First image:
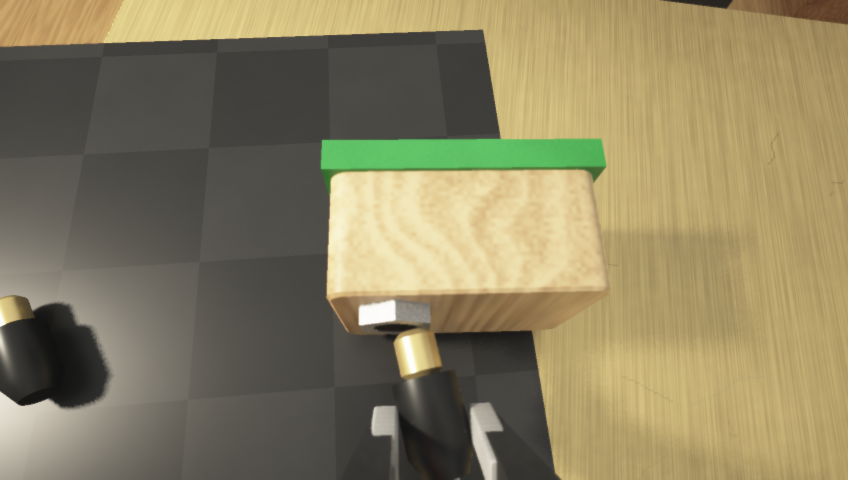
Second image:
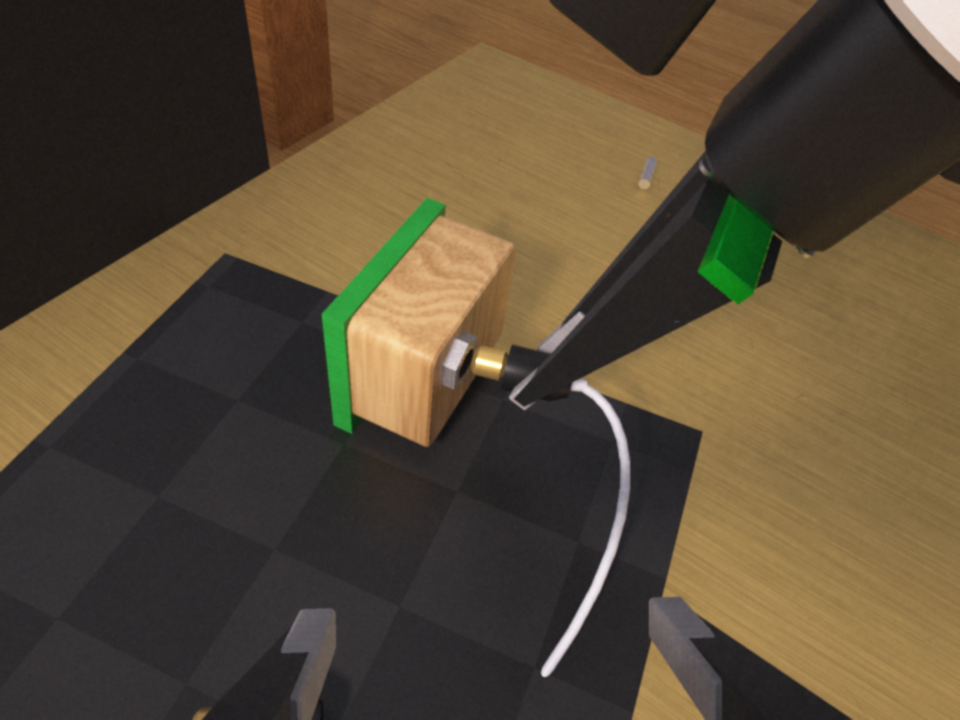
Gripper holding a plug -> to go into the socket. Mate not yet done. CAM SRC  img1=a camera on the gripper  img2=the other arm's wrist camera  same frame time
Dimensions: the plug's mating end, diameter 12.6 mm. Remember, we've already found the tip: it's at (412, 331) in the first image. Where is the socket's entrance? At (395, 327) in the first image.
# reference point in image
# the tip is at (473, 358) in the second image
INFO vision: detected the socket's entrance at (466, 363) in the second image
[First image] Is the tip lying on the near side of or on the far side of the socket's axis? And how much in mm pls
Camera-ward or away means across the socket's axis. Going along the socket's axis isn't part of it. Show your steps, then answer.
The first image: tip at (412, 331), socket at (395, 327)
The second image: tip at (473, 358), socket at (466, 363)
Let g be the gap along the axis, d the offset away from the first image's camera, and s the offset to the right in the first image
s ≈ 5.1 mm
In the first image it looks 1.4 mm out along the axis: 0.98 g + 0.18 d = 1.4
In the second image it looks -2.9 mm across the axis (down is positive): 0.62 d - 0.79 s = -2.9
Solving: g = 1.1 mm, d = 1.8 mm
Answer: Far side, 1.8 mm
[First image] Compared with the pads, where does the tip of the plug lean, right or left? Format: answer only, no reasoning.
Left
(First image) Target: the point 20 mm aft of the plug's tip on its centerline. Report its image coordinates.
(428, 399)
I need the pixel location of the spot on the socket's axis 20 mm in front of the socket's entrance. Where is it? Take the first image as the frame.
(396, 397)
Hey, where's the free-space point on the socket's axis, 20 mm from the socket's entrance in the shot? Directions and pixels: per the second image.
(510, 382)
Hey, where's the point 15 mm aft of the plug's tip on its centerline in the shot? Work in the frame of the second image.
(508, 367)
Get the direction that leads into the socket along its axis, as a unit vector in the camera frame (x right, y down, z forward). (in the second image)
[-0.90, -0.38, 0.21]
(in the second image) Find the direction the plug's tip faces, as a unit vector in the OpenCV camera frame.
[-0.97, -0.24, 0.07]
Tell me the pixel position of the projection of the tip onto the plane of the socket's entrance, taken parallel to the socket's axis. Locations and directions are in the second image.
(471, 357)
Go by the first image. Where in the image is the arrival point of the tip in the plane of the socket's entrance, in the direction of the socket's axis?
(412, 328)
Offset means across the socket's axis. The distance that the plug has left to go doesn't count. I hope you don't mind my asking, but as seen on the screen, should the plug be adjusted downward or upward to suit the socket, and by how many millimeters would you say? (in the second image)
Downward, 2.9 mm
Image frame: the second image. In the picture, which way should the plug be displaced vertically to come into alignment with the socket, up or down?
Down
